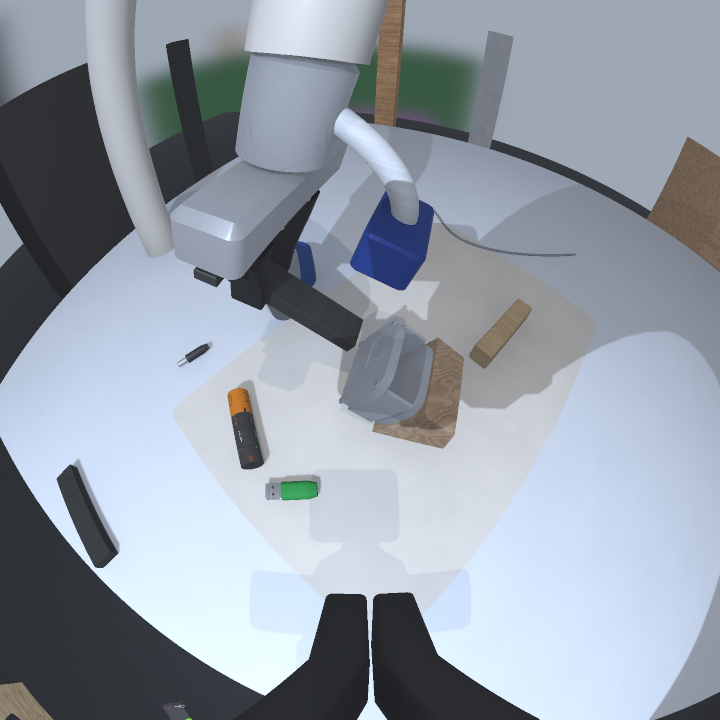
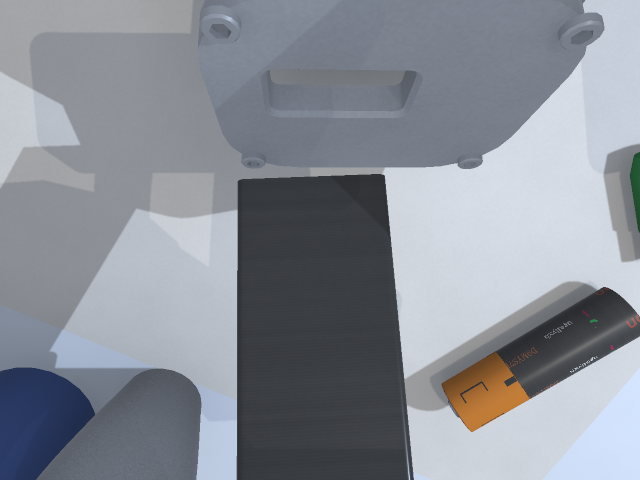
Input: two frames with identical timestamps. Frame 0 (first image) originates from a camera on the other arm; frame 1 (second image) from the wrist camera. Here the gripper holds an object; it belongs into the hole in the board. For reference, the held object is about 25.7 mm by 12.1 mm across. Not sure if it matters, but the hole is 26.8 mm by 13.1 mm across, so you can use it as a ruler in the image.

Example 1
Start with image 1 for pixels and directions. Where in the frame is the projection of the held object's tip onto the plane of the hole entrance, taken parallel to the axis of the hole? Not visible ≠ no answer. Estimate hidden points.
[373, 347]
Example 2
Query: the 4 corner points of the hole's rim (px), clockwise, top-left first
[373, 341], [384, 334], [375, 363], [364, 369]
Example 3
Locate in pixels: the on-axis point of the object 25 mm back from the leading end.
[326, 317]
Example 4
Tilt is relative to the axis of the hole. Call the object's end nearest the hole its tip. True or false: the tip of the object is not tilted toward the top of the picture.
False
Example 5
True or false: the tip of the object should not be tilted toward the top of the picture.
True
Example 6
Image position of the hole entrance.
[374, 351]
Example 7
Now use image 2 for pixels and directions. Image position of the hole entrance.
[339, 96]
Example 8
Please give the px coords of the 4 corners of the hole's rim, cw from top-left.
[265, 72], [419, 74], [402, 115], [270, 114]
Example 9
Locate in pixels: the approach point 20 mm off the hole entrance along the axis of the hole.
[343, 195]
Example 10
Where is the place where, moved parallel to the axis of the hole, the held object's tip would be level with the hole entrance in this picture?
[310, 106]
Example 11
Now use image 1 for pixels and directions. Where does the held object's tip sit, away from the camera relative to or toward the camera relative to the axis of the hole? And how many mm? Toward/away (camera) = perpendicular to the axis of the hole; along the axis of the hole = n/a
6.2 mm away
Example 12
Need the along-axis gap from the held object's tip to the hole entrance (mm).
17.5
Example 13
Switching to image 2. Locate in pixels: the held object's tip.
[311, 189]
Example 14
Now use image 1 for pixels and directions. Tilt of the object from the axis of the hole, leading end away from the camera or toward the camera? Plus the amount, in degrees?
1.1° away
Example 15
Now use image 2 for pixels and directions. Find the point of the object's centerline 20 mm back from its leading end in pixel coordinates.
[316, 297]
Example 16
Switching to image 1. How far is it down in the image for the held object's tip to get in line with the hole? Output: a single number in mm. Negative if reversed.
2.0
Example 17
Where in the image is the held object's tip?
[355, 335]
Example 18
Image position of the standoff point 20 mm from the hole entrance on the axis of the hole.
[352, 337]
